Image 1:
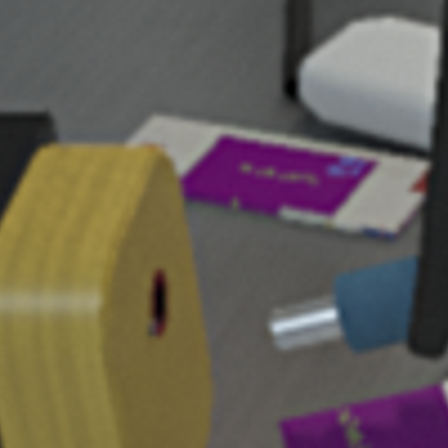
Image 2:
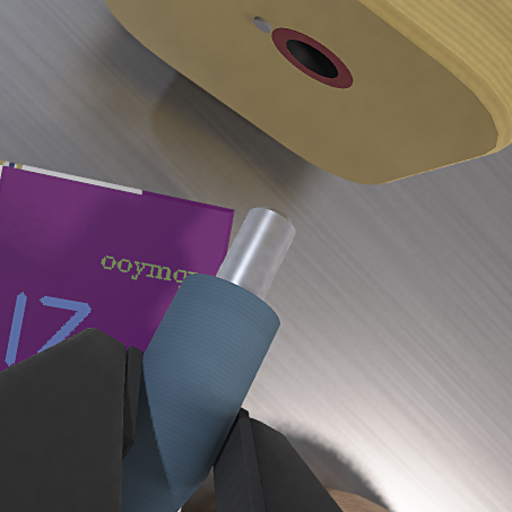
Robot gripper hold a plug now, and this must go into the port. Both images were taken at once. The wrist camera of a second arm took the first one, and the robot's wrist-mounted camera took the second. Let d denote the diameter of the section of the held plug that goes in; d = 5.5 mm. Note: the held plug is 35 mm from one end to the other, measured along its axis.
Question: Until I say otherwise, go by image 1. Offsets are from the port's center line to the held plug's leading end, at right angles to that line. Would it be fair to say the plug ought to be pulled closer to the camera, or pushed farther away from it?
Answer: pulled
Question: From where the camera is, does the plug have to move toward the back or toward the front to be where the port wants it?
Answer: front
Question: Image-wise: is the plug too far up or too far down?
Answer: Too far down
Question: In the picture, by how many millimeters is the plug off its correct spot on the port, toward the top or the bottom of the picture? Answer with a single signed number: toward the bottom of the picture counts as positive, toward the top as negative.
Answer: +4 mm
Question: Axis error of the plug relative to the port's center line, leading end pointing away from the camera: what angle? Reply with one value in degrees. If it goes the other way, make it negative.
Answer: 7
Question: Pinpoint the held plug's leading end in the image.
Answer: (273, 331)
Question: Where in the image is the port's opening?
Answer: (159, 302)
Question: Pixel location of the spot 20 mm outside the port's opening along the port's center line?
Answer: (307, 303)
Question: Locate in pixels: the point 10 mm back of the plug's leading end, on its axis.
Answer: (341, 315)
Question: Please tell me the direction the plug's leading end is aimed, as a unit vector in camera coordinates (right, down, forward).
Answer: [-0.92, 0.26, 0.30]
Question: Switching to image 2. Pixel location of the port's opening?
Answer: (312, 58)
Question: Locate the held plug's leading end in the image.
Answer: (275, 216)
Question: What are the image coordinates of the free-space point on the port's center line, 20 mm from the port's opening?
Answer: (203, 230)
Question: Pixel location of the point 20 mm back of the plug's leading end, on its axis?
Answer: (193, 379)
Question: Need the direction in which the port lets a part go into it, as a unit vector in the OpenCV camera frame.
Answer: [0.52, -0.85, 0.13]
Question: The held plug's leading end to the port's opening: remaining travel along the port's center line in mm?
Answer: 13 mm
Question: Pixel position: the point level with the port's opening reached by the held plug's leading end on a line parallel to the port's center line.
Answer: (337, 117)
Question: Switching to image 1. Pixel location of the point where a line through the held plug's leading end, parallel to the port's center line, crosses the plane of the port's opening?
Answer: (181, 331)
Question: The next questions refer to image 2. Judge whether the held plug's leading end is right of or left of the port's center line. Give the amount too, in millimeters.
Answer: 5 mm right
